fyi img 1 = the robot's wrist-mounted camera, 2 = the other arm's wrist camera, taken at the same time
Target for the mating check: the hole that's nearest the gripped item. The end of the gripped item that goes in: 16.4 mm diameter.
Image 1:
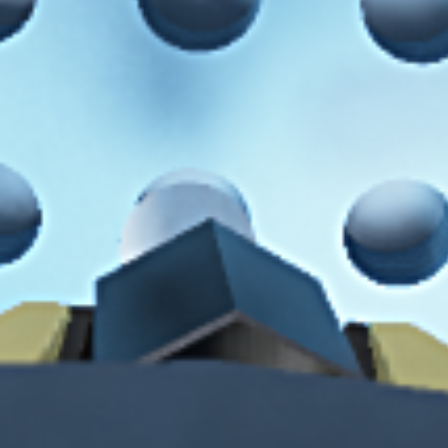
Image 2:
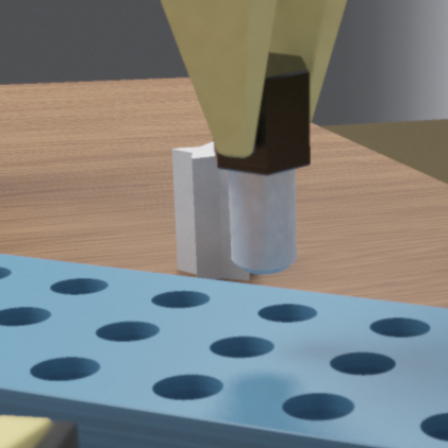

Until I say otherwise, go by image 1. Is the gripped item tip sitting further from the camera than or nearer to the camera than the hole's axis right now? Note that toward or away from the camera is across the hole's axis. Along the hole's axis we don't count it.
nearer
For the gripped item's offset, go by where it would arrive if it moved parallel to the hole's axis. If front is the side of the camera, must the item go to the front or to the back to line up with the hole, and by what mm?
To the back, 7 mm.
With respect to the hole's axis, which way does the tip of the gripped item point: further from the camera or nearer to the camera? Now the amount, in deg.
further, 4°
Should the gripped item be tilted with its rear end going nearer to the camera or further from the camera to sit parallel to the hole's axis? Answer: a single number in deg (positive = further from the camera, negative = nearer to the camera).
4
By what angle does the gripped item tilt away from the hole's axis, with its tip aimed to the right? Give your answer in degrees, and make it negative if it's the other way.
-7
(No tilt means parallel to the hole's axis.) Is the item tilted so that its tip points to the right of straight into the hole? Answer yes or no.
no
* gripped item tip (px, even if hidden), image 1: [186, 241]
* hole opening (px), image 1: [191, 223]
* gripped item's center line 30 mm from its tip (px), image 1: [207, 344]
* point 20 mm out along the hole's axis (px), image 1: [184, 281]
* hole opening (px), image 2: [242, 346]
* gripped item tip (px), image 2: [264, 264]
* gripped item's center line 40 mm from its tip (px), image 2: [260, 110]
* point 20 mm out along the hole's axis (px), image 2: [239, 274]
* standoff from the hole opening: 23 mm
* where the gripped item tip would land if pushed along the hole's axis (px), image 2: [266, 350]
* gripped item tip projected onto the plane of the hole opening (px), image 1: [195, 177]
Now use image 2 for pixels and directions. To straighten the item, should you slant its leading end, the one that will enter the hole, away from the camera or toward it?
toward
